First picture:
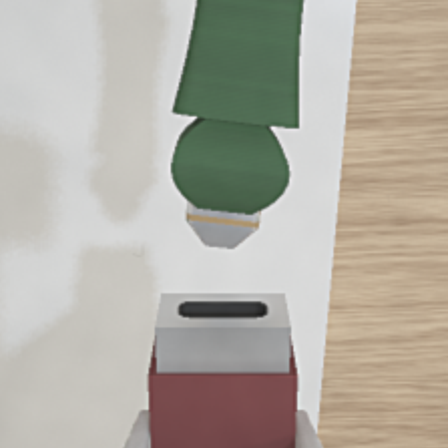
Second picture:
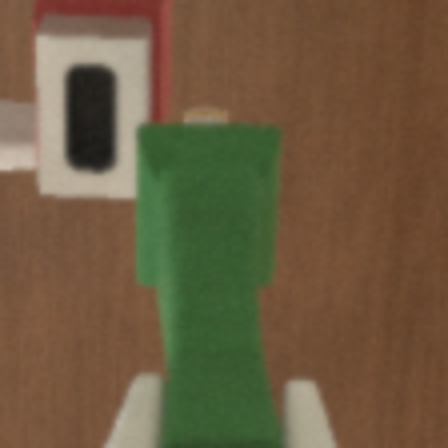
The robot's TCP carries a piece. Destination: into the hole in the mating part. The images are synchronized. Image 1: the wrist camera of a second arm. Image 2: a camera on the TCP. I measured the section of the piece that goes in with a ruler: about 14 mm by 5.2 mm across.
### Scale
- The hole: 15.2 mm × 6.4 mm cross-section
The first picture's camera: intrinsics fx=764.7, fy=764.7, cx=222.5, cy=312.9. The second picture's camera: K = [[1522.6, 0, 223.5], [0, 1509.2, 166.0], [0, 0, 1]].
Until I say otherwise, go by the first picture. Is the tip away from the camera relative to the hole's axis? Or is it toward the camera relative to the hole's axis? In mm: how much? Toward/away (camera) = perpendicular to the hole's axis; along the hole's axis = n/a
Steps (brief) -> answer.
The first picture: tip at (219, 246), hole at (222, 309)
The second picture: tip at (204, 137), hole at (91, 119)
Let g be the gap along the axis, d the offset away from the first picture's camera, and s the offset to the right in the first picture
s ≈ -0.7 mm
In the first picture it looks 12.2 mm out along the axis: 0.91 g + 0.42 d = 12.2
In the second picture it looks 14.7 mm across the axis (right is positive): 0.97 d + 0.24 s = 14.7
Solving: g = 6.3 mm, d = 15.3 mm
Final answer: away, 15.3 mm
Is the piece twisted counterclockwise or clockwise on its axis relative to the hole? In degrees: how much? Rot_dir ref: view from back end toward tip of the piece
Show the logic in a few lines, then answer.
Across its tip, its midline runs from (204, 244) to (234, 247)
Matched to the hole, that would run from (204, 244) to (234, 247)
So it's rolled about 0°
Final answer: 0°
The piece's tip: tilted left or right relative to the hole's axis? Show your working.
Tip at (219, 246)
30 mm back along its center line: (239, 85)
If it were straight, that would be at (218, 85)
The difference has a component of 20.7 px right
At about 5.65 px/mm, that's 20.7 / 5.65 = 3.7 mm
Its back end leans asin(3.7 / 30) = 7° that way, so its tip points left
Final answer: left
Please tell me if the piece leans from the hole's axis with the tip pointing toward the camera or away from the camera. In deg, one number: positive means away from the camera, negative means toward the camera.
-3
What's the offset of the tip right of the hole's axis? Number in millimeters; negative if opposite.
-0.7
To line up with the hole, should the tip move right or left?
right
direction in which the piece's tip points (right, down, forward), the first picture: [-0.12, 0.92, 0.37]
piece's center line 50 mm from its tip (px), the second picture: (214, 388)
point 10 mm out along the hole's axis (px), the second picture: (83, 149)
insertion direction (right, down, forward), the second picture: [0.02, -0.42, 0.91]
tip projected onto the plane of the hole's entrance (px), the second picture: (206, 118)
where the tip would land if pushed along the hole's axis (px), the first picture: (219, 276)
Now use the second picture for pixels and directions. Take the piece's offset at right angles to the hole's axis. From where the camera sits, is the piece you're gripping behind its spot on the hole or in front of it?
In front
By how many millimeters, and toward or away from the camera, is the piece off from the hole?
2.9 mm toward the camera.
